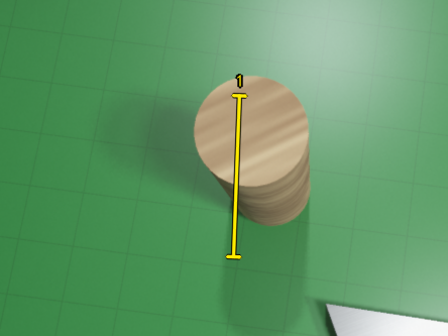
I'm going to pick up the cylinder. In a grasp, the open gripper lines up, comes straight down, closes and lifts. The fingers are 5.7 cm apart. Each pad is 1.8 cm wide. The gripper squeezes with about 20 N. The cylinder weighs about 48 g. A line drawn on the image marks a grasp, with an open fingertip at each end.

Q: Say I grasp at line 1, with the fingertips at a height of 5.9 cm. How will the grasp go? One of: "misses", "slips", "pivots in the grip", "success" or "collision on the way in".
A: success
